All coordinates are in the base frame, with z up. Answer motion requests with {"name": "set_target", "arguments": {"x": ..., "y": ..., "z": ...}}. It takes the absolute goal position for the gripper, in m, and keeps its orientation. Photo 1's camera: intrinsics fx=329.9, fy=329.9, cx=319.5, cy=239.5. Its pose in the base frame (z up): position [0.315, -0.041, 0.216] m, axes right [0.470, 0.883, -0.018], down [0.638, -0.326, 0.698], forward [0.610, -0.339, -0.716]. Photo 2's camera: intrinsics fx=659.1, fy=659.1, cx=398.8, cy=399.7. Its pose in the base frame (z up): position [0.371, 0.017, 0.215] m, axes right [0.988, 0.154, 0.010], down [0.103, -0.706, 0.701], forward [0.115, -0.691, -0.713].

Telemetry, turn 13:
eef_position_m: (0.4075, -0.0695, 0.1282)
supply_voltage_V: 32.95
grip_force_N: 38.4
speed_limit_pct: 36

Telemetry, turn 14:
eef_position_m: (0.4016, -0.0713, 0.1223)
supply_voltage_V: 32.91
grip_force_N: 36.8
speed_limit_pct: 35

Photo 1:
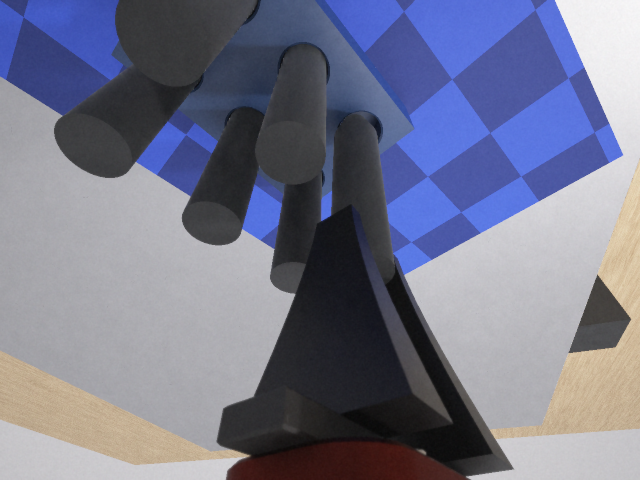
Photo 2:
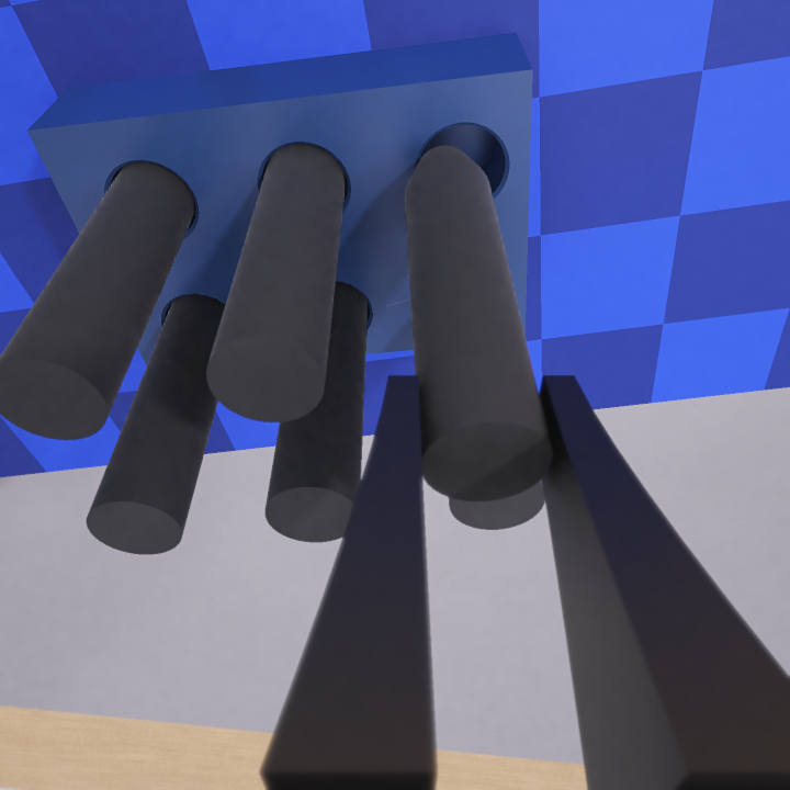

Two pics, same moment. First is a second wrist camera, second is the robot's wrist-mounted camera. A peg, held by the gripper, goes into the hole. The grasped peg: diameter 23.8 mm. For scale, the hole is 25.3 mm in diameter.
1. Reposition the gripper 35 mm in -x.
{"name": "set_target", "arguments": {"x": 0.3666, "y": -0.0713, "z": 0.1223}}
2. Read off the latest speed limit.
35%
